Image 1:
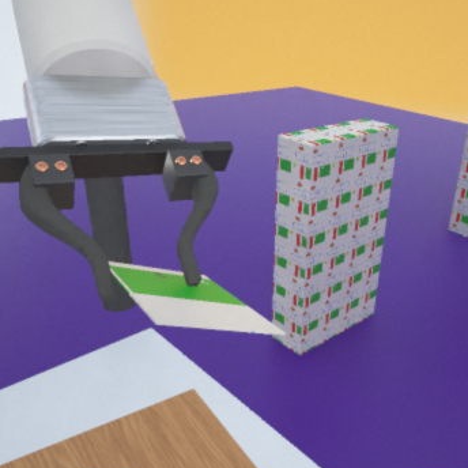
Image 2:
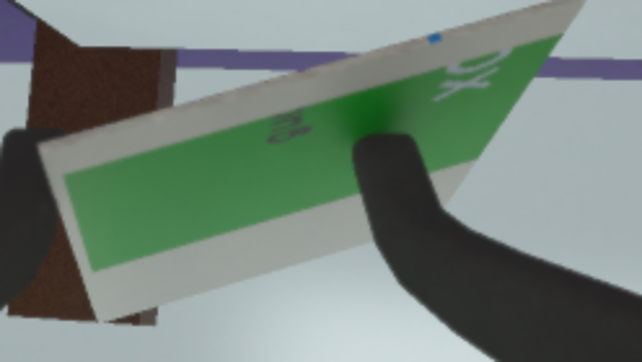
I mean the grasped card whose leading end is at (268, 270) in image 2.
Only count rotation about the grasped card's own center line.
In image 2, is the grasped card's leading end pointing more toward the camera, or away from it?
Away
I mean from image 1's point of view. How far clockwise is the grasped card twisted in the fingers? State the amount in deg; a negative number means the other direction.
16.9
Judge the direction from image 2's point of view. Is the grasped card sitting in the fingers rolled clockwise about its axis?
No
